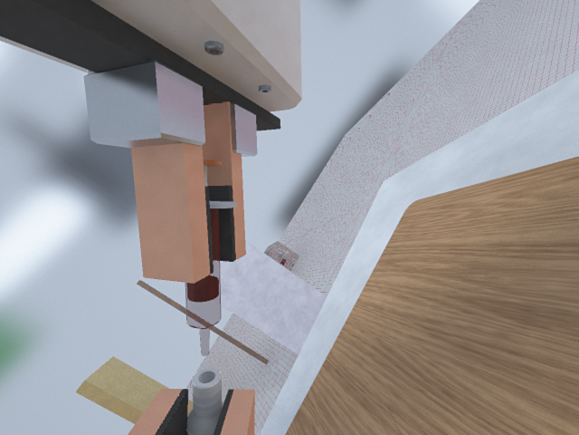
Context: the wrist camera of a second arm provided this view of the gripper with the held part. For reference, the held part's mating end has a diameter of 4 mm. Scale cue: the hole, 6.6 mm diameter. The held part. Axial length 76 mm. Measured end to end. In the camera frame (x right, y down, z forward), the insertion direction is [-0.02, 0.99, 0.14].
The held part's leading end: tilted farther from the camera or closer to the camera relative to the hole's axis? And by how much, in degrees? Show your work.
Leading end at (205, 353)
20 mm back along its center line: (203, 306)
If it were straight, that would be at (203, 306)
The difference has a component of 0.0 px farther from the camera
At about 1.15 px/mm, that's 0.0 / 1.15 = 0.0 mm
Its tail end leans asin(0.0 / 20) = 0° that way
Final answer: 0°
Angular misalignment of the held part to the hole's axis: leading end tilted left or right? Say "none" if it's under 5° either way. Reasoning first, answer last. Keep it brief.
Leading end at (205, 353)
20 mm back along its center line: (203, 306)
If it were straight, that would be at (203, 306)
The difference has a component of 0.0 px left
At about 2.69 px/mm, that's 0.0 / 2.69 = 0.0 mm
Its tail end leans asin(0.0 / 20) = 0° that way
Final answer: none
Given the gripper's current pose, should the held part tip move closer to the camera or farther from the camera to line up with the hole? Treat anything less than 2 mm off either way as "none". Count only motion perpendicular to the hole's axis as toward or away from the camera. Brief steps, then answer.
Leading end at (205, 353), hole at (206, 376)
Gap along the axis ≈ 7.9 mm
Pushed straight in, it lands at (205, 371)
Its miss has a component of 5.9 px farther from the camera
Scale that way ≈ 1.71 px/mm
Offset = 5.9 / 1.71 = 3.5 mm
Final answer: Closer
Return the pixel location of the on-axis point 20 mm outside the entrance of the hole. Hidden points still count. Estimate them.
(205, 329)
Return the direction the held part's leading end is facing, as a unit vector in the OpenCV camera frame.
[-0.02, 0.99, 0.14]
